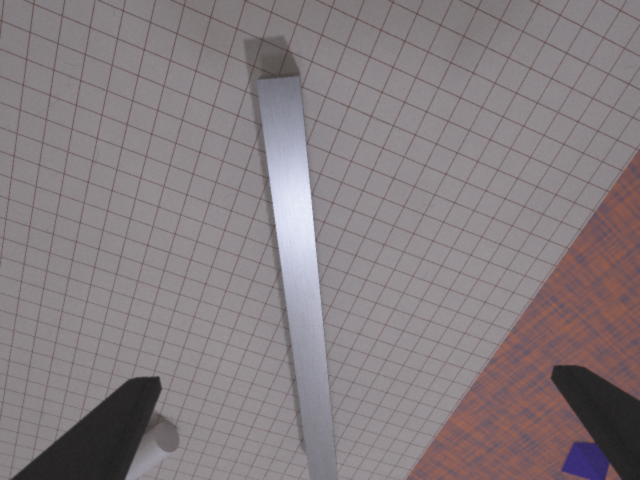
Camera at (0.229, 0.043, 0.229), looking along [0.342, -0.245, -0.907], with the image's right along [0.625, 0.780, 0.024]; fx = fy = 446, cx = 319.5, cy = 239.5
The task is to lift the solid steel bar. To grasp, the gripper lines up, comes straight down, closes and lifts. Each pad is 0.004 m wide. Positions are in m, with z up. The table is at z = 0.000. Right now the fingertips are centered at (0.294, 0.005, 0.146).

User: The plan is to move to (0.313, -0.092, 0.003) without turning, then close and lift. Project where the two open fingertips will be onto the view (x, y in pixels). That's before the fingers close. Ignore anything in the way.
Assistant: (144, 312) and (300, 308)

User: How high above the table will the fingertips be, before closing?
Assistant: 0.003 m

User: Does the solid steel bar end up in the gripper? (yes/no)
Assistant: no
